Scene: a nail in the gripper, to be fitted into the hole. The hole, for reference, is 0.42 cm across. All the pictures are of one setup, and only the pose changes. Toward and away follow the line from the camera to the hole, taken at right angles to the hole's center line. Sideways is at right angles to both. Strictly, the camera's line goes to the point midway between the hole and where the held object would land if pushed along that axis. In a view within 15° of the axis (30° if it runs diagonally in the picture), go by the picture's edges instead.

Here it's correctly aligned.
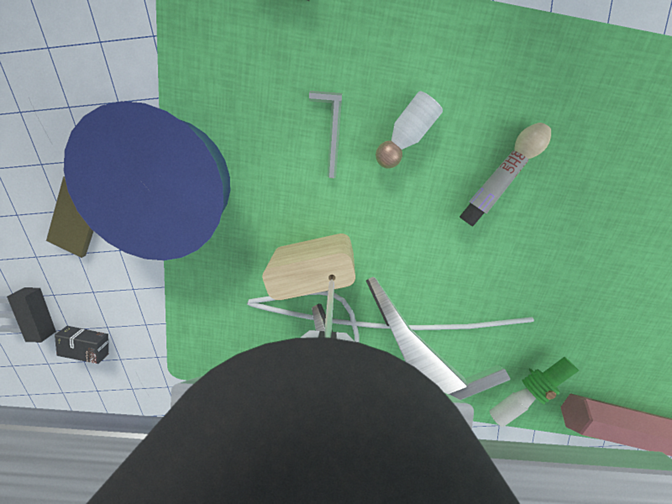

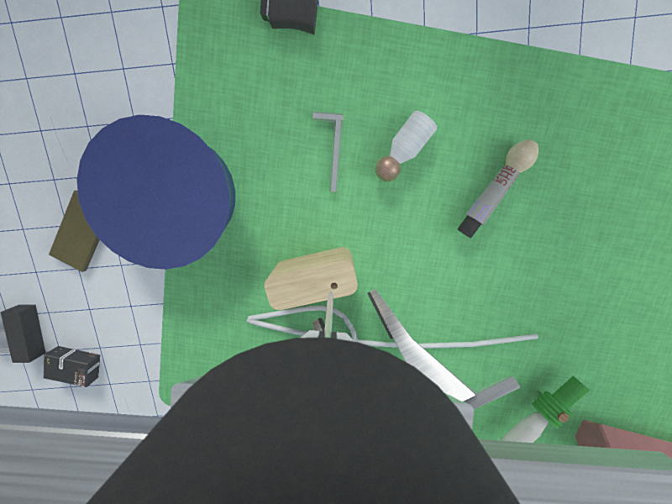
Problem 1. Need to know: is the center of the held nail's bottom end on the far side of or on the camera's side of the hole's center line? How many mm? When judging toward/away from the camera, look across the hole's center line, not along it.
Far side, 3.3 mm
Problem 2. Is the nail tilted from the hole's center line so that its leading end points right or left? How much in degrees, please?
0.0 deg
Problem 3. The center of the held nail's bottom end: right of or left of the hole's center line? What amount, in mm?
Left, 1.6 mm
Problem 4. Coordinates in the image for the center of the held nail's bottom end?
[331, 291]
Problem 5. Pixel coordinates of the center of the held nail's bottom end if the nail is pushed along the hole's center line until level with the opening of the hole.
[331, 291]

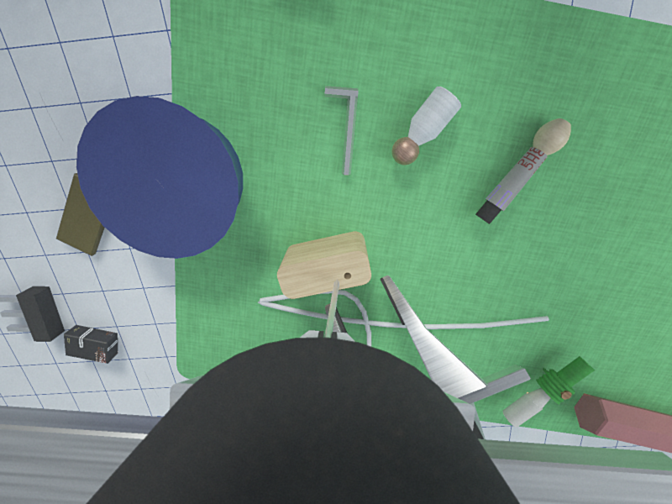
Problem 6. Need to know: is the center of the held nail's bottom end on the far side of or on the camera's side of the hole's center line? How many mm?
Far side, 2.1 mm
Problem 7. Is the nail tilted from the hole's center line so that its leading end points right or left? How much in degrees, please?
Right, 3.1 deg
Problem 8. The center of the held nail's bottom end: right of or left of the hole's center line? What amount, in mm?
Left, 5.7 mm
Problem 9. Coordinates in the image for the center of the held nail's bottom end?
[337, 279]
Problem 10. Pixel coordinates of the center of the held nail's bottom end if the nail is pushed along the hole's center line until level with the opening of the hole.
[337, 279]

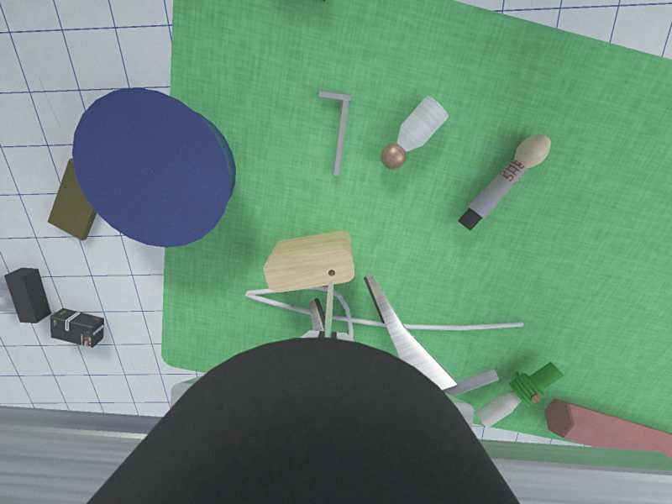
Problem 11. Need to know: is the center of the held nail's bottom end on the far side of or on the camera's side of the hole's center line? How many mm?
Far side, 1.7 mm
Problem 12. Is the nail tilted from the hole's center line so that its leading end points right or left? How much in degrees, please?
Left, 0.4 deg
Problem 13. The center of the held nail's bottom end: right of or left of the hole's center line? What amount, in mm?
0.0 mm
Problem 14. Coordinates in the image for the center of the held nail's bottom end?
[331, 281]
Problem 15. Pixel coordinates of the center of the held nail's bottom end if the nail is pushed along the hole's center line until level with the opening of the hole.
[331, 275]

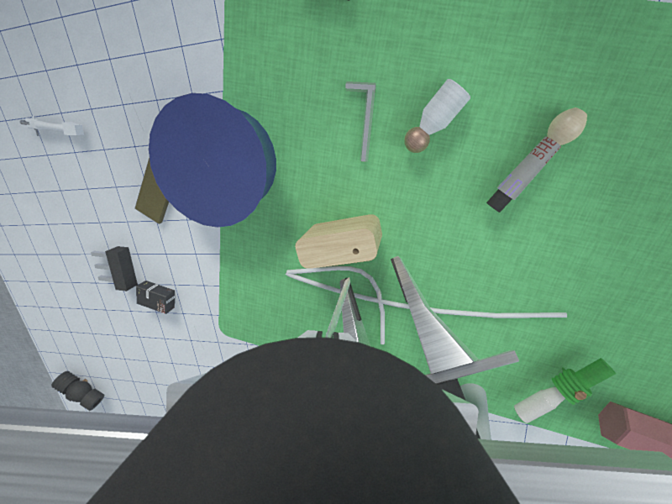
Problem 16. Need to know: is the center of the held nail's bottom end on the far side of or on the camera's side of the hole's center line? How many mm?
Far side, 5.1 mm
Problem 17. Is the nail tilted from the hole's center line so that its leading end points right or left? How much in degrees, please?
Left, 2.2 deg
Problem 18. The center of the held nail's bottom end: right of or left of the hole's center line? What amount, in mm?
Right, 2.8 mm
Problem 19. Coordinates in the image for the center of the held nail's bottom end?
[349, 278]
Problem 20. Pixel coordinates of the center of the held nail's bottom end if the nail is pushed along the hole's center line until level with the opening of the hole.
[356, 260]

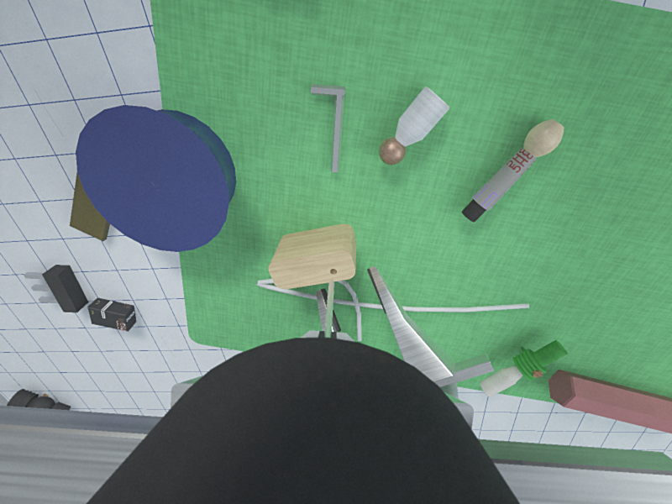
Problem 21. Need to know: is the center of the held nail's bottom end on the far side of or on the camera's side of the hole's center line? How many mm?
Camera's side, 3.6 mm
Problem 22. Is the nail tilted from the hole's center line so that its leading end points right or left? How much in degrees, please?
Left, 1.7 deg
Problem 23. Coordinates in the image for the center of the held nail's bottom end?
[331, 279]
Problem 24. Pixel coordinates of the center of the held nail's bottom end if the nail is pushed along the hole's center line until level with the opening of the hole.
[333, 266]

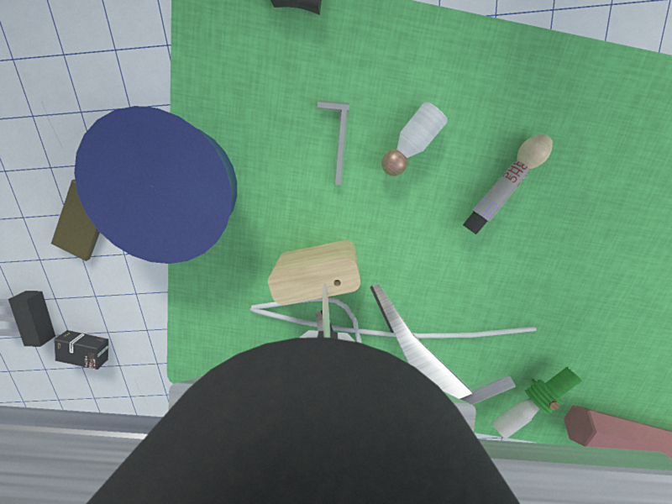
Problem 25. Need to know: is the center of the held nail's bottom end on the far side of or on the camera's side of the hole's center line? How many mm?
Camera's side, 0.2 mm
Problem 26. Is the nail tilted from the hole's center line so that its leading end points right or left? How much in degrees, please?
Left, 3.8 deg
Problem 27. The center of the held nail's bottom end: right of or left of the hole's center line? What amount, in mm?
Left, 7.1 mm
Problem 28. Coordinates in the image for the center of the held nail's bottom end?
[324, 283]
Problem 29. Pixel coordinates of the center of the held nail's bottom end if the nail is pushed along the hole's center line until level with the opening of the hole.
[324, 281]

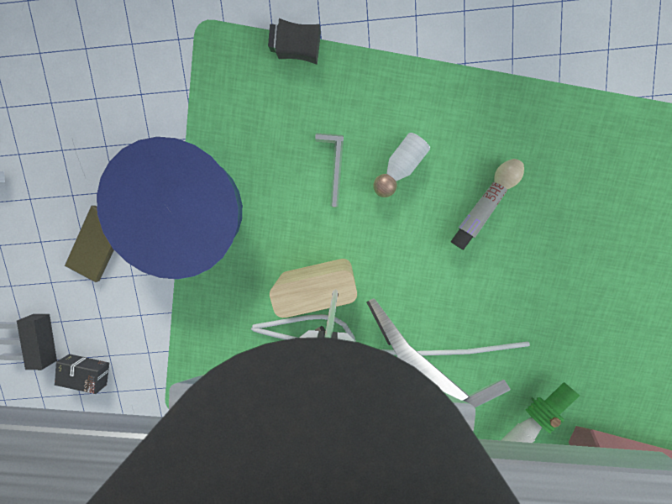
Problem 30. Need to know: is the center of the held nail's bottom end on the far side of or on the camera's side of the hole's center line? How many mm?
Camera's side, 6.7 mm
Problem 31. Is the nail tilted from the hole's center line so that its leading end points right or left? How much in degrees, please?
Right, 2.6 deg
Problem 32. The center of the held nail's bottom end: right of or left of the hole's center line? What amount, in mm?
Right, 0.2 mm
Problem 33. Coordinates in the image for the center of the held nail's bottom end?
[335, 289]
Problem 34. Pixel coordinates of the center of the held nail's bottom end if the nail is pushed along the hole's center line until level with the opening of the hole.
[335, 284]
